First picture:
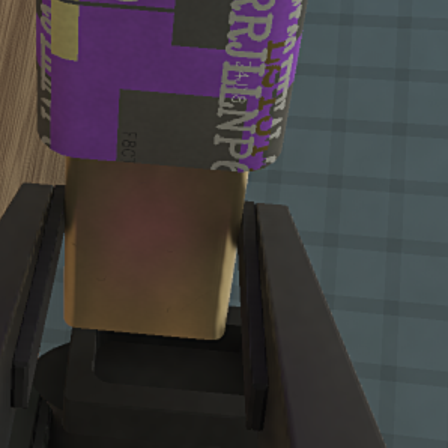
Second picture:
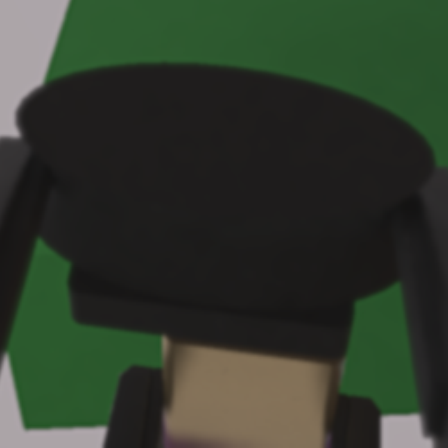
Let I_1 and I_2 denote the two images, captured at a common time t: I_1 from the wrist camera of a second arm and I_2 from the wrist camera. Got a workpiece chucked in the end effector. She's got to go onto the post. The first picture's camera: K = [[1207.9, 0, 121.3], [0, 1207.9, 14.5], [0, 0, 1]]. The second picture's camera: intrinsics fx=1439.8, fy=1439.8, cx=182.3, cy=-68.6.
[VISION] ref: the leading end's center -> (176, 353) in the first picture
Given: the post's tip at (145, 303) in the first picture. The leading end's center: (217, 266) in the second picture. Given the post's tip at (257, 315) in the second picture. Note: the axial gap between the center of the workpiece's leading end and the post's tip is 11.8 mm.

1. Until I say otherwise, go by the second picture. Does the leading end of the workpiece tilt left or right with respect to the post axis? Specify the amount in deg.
0.1° right

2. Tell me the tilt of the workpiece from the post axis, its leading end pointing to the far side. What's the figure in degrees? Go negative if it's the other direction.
0.0

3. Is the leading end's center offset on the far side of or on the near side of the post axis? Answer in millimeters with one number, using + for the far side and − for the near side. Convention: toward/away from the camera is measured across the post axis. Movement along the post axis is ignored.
0.3

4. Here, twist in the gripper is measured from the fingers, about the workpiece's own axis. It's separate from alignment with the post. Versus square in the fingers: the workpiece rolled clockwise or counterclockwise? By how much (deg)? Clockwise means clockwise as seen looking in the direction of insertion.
4.1° clockwise

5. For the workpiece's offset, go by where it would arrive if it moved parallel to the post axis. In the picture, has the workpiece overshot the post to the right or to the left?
It has overshot to the left.

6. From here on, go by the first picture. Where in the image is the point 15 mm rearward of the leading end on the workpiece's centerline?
(170, 408)

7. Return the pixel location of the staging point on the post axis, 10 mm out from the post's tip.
(142, 343)

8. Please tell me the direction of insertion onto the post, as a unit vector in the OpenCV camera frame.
[0.04, -0.77, -0.63]

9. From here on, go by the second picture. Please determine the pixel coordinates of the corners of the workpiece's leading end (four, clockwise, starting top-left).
(99, 178), (357, 211), (346, 362), (68, 324)

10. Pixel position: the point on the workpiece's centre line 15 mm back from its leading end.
(220, 204)

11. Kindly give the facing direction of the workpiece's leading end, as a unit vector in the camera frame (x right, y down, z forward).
[0.00, 0.66, 0.75]

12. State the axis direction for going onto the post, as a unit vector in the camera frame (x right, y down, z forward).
[0.00, 0.66, 0.75]

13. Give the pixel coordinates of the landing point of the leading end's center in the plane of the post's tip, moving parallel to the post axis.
(215, 309)

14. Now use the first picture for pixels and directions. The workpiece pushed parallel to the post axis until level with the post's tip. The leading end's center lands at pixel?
(182, 306)
